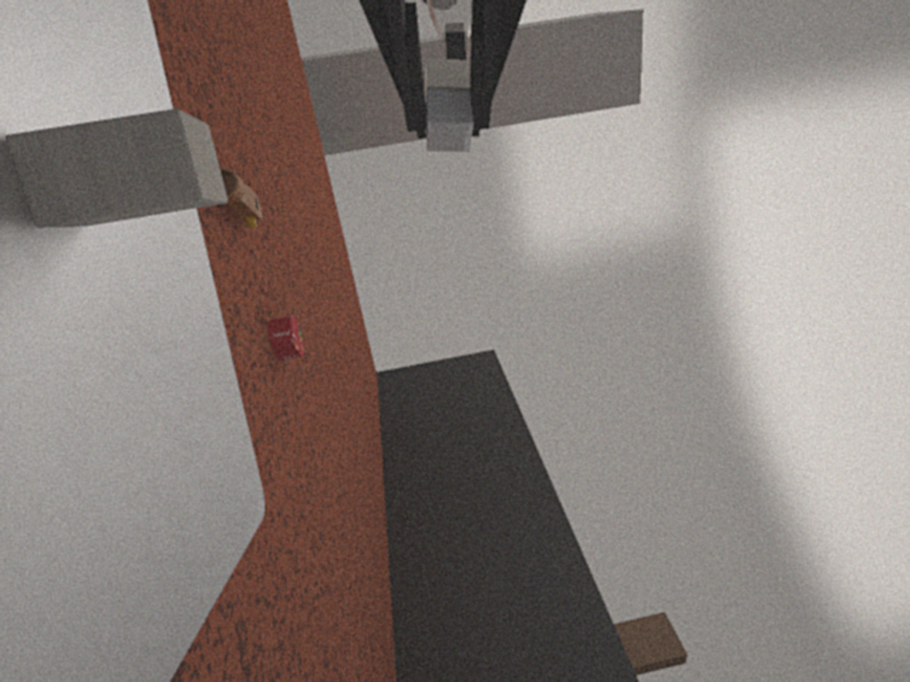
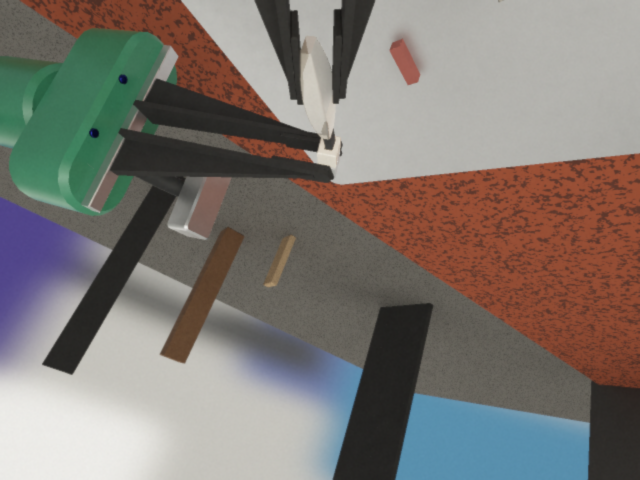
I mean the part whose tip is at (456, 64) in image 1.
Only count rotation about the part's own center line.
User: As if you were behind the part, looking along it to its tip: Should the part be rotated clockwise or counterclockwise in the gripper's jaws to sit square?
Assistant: counterclockwise
